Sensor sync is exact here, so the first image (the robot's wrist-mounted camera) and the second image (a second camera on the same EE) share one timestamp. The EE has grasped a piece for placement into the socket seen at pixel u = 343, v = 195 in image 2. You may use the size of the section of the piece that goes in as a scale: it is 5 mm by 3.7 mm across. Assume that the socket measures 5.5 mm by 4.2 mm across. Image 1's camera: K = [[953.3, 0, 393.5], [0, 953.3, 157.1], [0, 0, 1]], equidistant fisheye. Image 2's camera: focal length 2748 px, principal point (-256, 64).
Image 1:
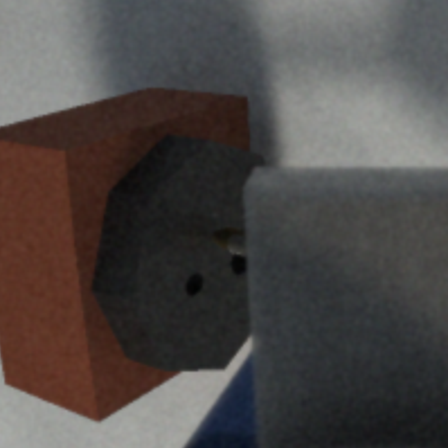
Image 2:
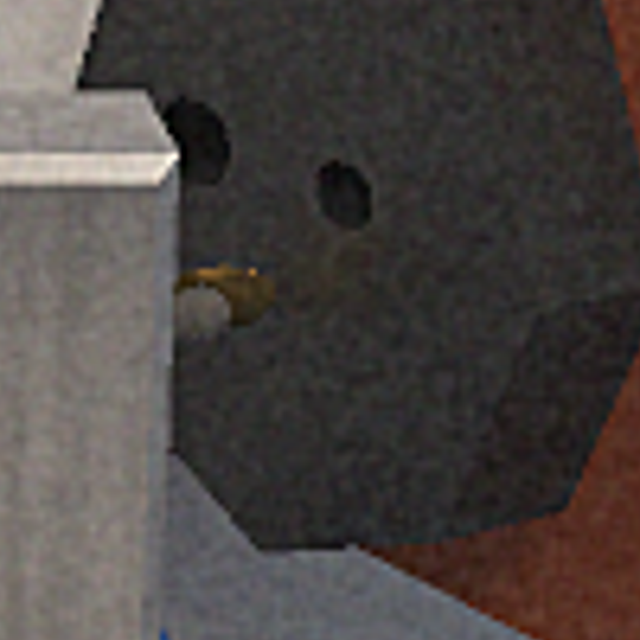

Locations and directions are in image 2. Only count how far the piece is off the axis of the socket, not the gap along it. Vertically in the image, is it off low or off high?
Low
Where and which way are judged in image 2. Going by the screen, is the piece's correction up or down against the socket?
The correction is up on the screen.
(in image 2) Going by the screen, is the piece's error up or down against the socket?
The error is down on the screen.
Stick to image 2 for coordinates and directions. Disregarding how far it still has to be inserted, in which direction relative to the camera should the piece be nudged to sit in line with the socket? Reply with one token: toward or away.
toward
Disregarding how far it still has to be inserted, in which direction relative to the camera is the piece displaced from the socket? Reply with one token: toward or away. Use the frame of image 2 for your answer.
away
